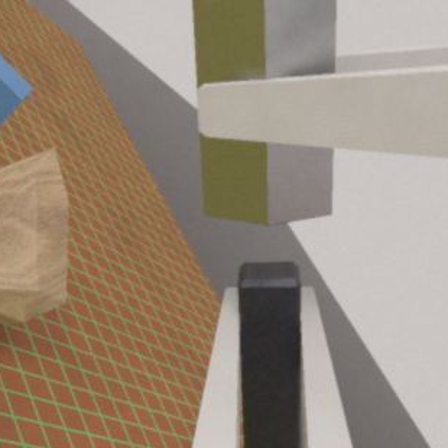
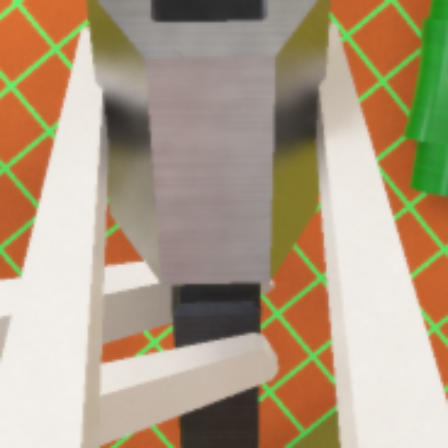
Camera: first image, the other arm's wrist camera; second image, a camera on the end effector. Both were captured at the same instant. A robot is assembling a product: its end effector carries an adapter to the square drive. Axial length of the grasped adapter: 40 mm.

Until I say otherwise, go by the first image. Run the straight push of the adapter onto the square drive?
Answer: Yes. It's lined up and straight, so guide it straight on.
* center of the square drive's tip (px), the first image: [269, 270]
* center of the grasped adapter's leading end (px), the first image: [268, 205]
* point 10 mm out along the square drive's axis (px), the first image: [268, 222]
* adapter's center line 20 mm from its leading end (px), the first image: [266, 99]
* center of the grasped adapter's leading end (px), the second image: [214, 213]
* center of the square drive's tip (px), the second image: [215, 273]
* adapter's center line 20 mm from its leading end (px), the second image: [211, 109]
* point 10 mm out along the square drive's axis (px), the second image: [214, 229]
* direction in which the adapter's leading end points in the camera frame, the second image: [-0.02, 0.65, 0.76]
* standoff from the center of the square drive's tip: 13 mm
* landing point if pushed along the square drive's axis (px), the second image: [215, 273]
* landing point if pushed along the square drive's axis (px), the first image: [269, 270]
